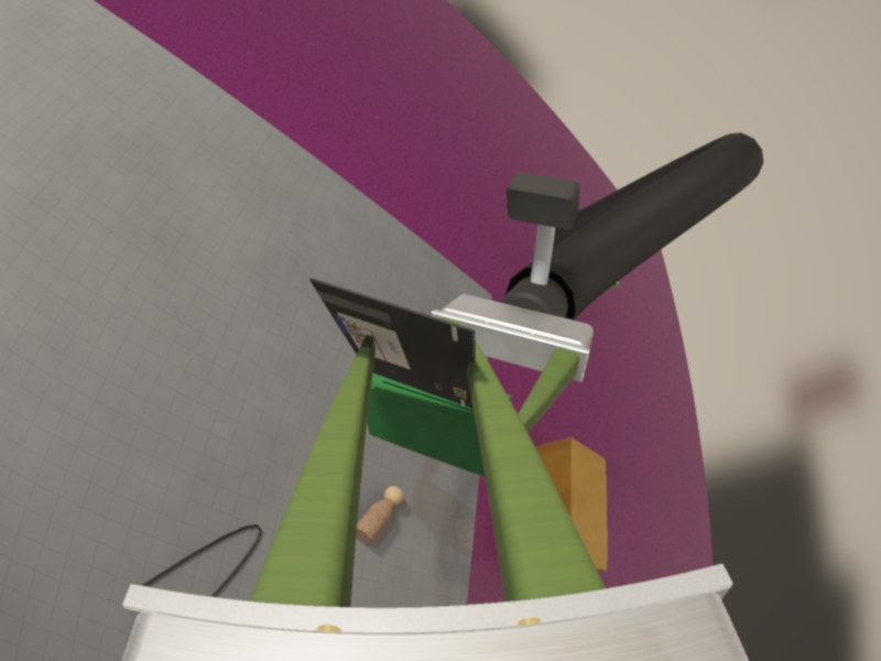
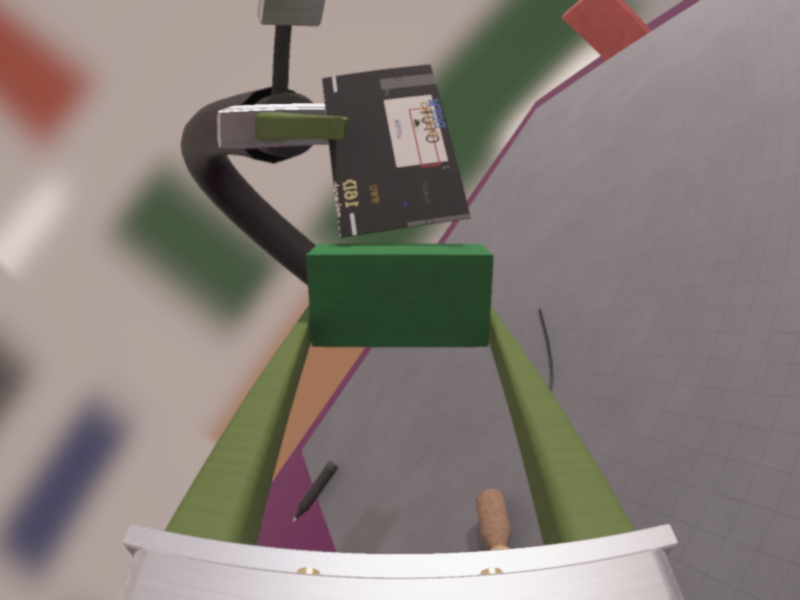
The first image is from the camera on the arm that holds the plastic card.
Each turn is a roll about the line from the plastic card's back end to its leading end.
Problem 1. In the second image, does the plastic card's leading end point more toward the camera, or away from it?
Toward

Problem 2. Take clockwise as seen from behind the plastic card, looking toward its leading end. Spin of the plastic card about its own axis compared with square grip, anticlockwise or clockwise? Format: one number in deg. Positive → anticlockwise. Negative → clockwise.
-24

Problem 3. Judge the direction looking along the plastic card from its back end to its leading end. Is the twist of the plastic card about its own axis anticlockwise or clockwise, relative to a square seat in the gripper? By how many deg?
24 deg clockwise

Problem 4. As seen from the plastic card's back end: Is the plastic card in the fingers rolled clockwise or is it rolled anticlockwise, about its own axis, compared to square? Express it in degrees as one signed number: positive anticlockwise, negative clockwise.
-24

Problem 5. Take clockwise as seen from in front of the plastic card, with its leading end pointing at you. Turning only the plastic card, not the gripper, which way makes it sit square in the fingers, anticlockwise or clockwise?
Clockwise
